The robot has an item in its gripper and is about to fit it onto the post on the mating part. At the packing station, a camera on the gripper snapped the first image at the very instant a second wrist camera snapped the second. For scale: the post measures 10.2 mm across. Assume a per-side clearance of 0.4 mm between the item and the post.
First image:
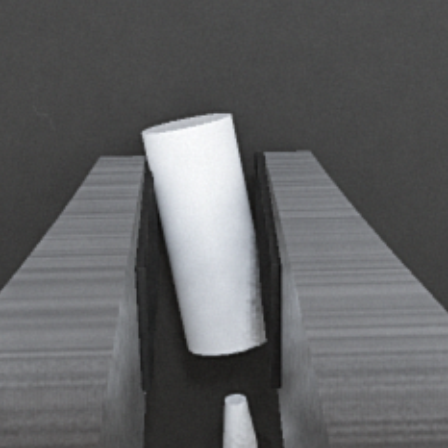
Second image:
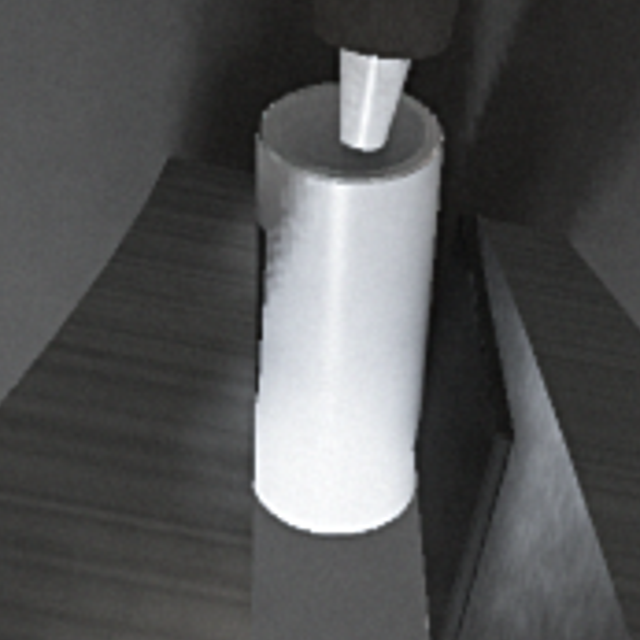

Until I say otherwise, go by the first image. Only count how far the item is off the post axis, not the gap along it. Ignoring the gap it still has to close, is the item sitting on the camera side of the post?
No

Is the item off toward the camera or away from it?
away

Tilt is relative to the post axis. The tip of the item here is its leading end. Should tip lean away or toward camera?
away

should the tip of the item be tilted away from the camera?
yes
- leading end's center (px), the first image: [231, 340]
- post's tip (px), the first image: [235, 399]
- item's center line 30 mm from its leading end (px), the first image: [191, 147]
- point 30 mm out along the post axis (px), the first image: [214, 202]
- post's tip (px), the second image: [362, 138]
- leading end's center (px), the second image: [350, 129]
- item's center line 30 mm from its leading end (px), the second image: [335, 442]
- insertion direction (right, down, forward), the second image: [0.13, -0.87, -0.47]
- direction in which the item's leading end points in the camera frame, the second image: [0.03, -0.81, -0.59]
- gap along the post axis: 0.0043 m
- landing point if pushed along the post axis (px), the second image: [359, 74]
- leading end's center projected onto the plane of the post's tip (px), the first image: [234, 365]
